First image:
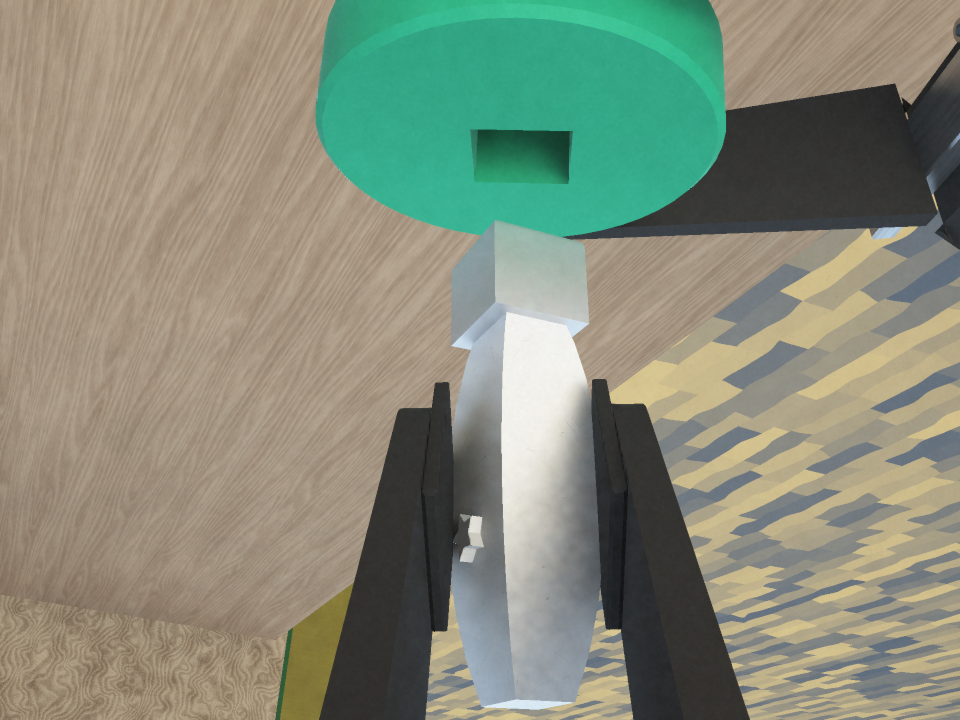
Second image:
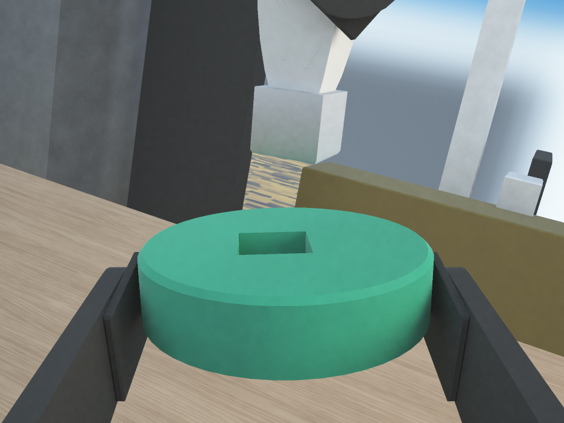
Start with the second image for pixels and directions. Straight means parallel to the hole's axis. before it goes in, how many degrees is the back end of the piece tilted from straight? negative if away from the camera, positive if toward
+3°
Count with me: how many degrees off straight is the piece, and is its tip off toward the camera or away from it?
3 degrees, away from the camera.
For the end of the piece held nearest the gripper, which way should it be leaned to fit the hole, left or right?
left
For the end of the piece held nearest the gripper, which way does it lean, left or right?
right
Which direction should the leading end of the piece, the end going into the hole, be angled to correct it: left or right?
right
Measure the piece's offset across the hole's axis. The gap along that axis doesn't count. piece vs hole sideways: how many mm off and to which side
5.4 mm, right
